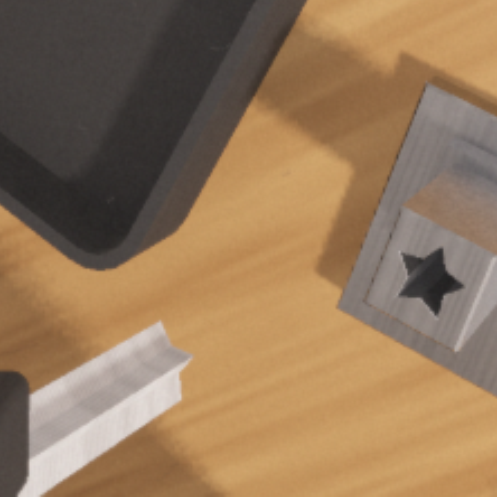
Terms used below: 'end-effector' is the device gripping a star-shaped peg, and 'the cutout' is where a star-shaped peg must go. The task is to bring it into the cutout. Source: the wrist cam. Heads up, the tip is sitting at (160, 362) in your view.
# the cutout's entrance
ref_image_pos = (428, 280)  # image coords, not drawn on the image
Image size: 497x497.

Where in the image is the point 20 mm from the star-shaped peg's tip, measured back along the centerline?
(31, 442)

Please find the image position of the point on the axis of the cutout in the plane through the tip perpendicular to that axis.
(284, 425)

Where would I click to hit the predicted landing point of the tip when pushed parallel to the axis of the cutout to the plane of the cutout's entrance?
(328, 234)

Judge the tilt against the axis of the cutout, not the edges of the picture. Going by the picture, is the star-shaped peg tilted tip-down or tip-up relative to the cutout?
tip-down

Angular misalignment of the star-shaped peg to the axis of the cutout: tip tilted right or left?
Right

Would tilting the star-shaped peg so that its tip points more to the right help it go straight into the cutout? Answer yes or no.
no

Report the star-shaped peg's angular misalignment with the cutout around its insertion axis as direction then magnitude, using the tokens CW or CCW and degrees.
CCW 22

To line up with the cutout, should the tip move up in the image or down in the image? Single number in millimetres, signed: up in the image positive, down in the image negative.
-4.5

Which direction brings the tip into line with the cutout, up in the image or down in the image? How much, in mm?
Down, 4.5 mm
